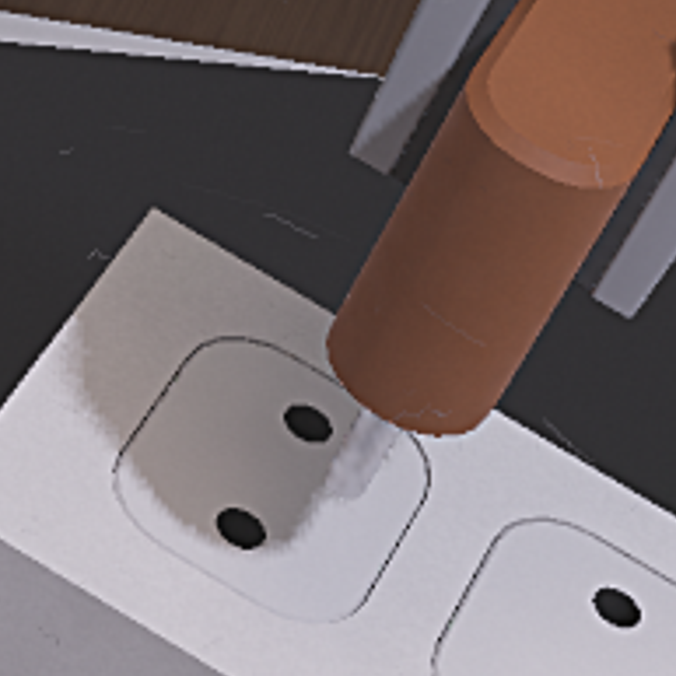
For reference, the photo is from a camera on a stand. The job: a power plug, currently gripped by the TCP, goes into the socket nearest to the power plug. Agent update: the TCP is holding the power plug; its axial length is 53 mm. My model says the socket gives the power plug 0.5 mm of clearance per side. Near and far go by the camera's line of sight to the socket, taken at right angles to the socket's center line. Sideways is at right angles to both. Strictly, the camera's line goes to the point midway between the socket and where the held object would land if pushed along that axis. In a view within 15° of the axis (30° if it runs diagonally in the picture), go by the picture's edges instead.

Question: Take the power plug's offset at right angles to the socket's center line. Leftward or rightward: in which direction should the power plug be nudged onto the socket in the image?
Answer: Leftward
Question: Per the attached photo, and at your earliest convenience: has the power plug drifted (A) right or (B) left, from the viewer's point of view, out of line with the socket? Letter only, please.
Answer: A
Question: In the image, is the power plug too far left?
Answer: No
